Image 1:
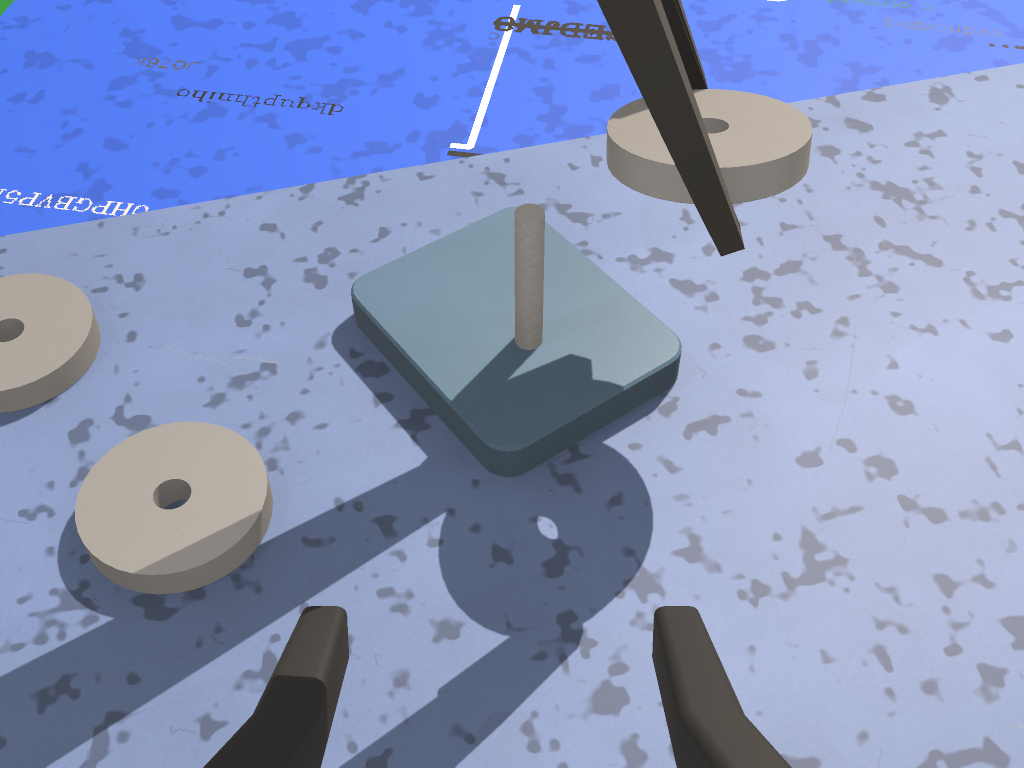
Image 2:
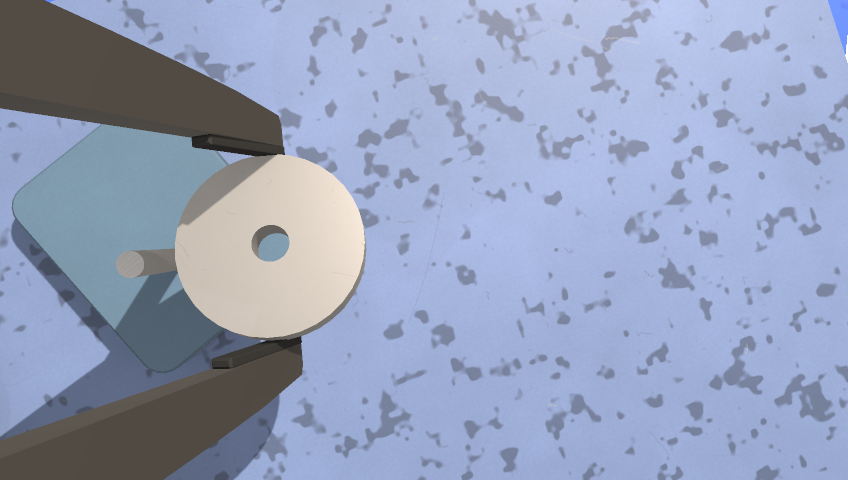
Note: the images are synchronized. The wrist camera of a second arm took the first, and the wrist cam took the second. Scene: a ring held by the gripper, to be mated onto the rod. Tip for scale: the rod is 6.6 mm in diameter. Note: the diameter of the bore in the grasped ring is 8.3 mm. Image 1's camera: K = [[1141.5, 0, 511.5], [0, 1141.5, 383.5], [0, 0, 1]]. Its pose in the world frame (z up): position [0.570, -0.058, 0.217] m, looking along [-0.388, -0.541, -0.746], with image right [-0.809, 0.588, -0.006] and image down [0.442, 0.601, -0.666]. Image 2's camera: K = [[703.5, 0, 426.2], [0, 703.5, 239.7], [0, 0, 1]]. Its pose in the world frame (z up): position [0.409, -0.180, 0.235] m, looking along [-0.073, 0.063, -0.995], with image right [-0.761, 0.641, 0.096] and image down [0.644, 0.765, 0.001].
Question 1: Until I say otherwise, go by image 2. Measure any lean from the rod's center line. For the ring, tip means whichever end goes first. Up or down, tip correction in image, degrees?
Up 13°
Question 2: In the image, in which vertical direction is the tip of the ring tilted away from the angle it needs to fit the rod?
Down
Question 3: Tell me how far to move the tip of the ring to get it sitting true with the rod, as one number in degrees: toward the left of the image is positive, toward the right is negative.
3°
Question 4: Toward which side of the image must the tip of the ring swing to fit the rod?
Left
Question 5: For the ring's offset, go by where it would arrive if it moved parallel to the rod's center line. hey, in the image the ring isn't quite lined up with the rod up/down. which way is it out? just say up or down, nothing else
up
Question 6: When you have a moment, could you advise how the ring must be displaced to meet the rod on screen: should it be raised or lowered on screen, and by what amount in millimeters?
Lowered, 3 mm
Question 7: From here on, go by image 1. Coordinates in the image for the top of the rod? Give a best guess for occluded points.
(529, 213)
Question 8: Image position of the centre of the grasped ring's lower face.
(706, 161)
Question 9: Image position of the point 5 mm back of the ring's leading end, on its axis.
(707, 138)
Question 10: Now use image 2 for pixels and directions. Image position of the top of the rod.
(130, 264)
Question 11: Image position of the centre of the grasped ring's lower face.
(276, 250)
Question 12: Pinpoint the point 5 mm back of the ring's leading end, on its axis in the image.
(272, 245)
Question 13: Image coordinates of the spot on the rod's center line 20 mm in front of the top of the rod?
(99, 267)
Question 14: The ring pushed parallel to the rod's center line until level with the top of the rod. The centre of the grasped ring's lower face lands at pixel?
(282, 249)
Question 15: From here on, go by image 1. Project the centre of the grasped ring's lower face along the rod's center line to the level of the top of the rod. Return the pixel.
(699, 209)
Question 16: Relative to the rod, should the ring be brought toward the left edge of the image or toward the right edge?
It should be brought toward the left edge.
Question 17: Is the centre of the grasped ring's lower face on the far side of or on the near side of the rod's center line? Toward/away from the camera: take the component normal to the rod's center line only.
Far side
